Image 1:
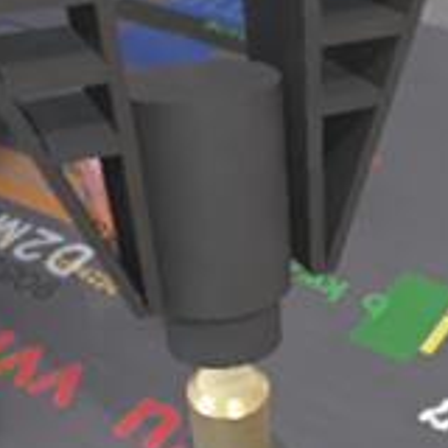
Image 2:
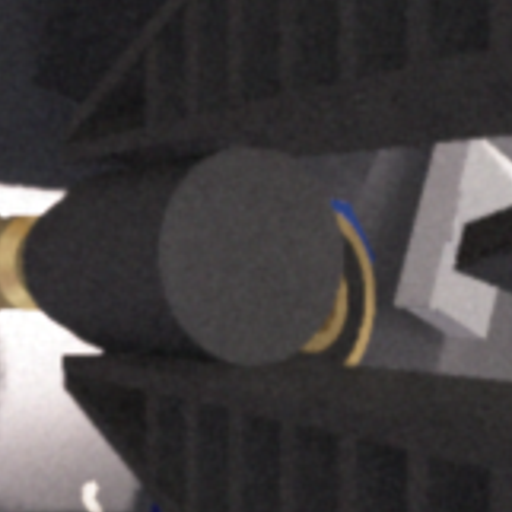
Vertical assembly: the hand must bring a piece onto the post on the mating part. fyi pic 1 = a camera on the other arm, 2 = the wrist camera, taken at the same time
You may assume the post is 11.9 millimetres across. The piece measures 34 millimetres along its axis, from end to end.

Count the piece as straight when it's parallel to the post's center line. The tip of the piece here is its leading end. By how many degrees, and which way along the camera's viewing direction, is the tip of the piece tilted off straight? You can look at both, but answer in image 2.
13° away from the camera
